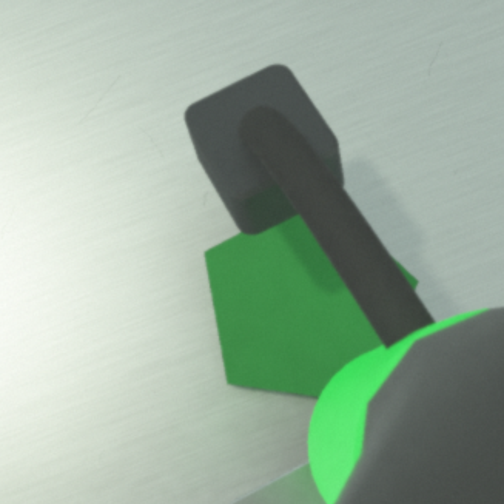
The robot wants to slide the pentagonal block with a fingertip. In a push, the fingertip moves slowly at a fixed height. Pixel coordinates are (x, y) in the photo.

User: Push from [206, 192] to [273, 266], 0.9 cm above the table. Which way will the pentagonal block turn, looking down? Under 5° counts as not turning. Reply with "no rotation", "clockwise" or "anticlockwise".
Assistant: no rotation
